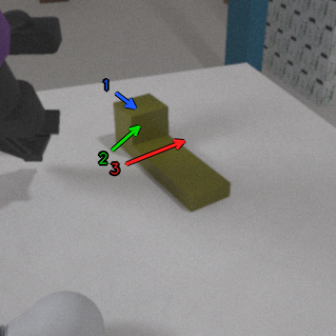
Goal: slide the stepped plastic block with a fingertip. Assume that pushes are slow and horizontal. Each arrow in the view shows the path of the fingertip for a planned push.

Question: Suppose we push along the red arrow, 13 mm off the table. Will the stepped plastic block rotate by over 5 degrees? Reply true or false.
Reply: true
